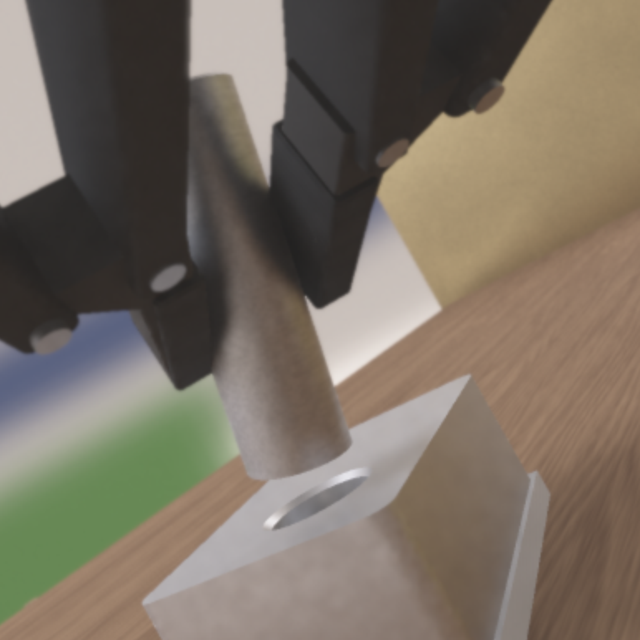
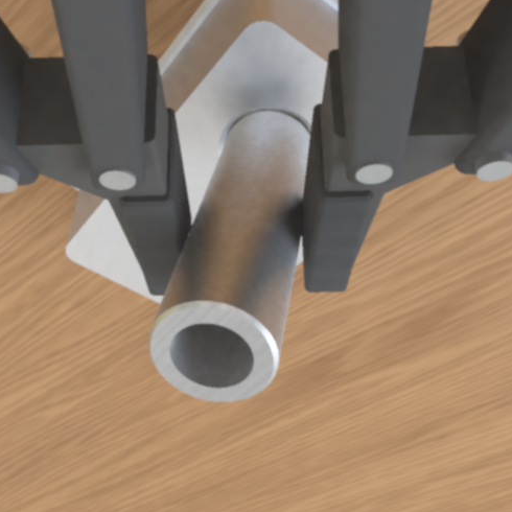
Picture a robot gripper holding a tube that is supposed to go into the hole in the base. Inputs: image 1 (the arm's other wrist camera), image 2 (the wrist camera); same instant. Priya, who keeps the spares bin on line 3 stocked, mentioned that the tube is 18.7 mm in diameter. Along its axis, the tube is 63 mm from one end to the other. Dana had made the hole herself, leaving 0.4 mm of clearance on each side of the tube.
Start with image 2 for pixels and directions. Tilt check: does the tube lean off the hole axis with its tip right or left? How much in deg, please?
8° right
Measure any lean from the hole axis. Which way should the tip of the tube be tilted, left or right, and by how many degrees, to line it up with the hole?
Left, 8 degrees
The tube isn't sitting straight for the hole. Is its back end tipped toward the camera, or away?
Toward
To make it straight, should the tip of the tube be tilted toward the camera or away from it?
The tip should be tilted 11° toward the camera.
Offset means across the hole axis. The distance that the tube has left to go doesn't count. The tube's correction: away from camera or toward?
Away from the camera.
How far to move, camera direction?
5.3 mm away from the camera.
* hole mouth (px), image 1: (316, 498)
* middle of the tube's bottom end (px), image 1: (299, 456)
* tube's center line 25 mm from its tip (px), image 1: (252, 318)
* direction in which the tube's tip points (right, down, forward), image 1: [0.32, 0.93, 0.14]
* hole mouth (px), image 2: (268, 149)
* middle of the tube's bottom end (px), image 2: (269, 154)
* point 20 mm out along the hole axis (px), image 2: (269, 210)
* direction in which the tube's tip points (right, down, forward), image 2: [0.17, -0.60, 0.78]
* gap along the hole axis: 8.8 mm
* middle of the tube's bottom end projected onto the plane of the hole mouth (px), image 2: (269, 129)
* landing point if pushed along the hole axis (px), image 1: (324, 501)
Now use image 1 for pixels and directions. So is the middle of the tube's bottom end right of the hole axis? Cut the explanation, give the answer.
yes
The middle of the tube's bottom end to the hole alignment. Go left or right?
left
